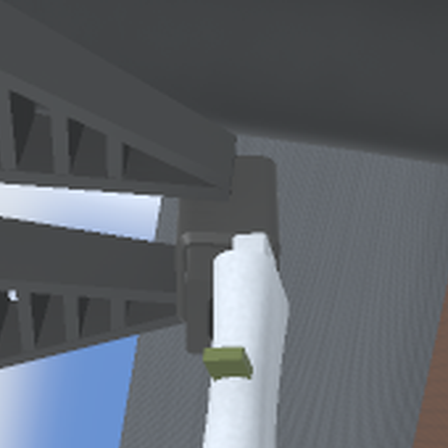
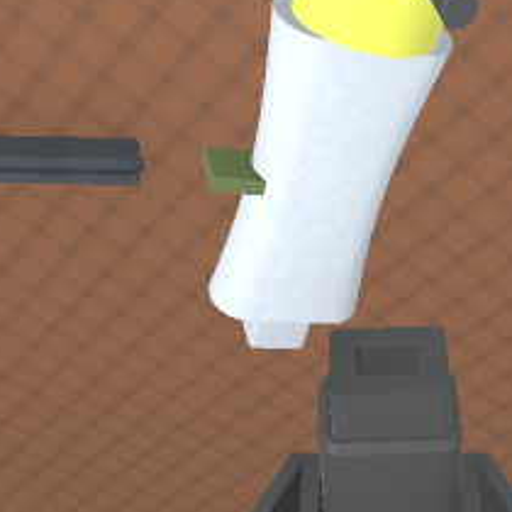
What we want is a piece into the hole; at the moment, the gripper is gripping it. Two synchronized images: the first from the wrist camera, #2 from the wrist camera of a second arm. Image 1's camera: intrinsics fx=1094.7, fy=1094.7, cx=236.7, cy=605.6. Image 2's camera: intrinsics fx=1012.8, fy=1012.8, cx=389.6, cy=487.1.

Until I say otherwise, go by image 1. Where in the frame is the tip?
(254, 248)
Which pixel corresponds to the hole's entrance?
(226, 319)
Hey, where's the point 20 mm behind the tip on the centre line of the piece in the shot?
(244, 403)
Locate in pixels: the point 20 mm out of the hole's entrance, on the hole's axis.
(225, 437)
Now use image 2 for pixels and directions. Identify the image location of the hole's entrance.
(388, 359)
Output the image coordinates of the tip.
(272, 335)
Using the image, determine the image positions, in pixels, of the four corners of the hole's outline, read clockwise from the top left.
(355, 344), (419, 342), (422, 373), (356, 375)
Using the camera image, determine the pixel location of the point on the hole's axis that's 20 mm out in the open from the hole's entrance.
(387, 183)
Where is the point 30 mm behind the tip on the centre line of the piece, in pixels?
(351, 69)
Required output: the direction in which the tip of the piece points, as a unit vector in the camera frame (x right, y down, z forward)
[-0.30, 0.61, 0.73]
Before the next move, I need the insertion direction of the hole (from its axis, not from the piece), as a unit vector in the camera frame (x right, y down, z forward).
[0.00, 0.67, 0.74]
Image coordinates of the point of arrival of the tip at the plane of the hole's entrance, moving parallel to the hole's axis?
(273, 343)
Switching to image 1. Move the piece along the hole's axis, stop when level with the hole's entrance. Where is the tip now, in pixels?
(254, 242)
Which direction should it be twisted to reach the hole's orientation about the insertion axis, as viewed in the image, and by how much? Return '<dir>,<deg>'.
clockwise,14.7
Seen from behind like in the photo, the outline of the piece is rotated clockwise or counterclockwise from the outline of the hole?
counterclockwise
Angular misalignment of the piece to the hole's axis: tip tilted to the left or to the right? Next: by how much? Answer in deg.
Right, 3.8°
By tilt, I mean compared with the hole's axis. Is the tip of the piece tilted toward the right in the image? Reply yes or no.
yes
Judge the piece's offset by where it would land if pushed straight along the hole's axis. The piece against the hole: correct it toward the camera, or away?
away
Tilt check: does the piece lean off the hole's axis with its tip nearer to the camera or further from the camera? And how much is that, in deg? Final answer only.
Nearer, 17.4°
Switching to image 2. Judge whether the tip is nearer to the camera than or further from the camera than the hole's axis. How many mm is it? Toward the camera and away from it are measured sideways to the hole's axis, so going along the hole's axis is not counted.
Further, 3 mm
